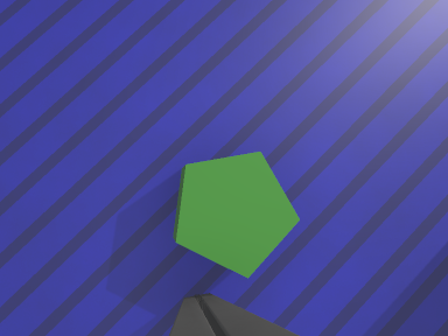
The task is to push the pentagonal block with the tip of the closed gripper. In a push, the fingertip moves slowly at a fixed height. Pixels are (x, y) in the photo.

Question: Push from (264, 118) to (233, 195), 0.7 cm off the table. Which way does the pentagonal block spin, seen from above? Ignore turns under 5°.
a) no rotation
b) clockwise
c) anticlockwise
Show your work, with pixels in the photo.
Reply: In the photo, it goes mostly down.
The center of mass is at (228, 209).
The push's line passes through the center of mass.
Pushing down, through the center of mass, slides it with almost no turn.
Answer: a
